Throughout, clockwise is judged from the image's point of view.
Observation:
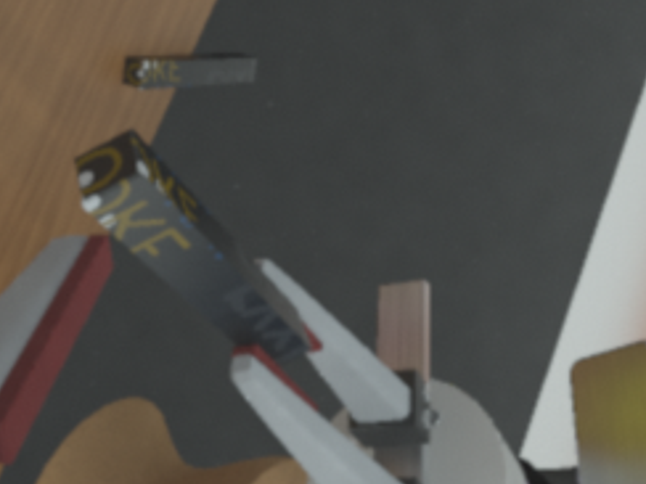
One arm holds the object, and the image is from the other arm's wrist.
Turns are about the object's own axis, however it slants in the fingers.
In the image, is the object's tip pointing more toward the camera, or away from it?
Toward

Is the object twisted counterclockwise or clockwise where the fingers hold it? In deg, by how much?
Counterclockwise, 22.8 deg

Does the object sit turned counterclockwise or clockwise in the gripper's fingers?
Counterclockwise
